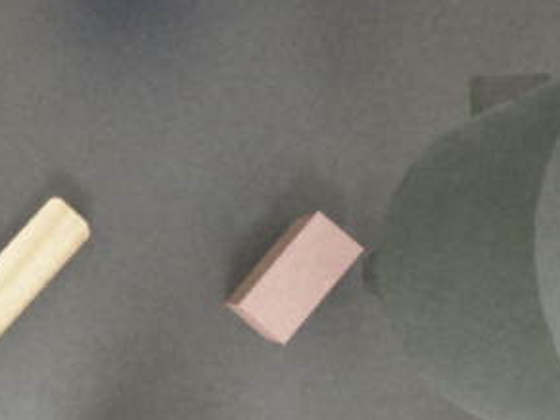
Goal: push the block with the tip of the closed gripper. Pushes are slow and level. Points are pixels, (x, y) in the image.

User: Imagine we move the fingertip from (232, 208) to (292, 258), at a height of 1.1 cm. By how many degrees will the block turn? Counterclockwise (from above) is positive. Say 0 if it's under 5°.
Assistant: -31
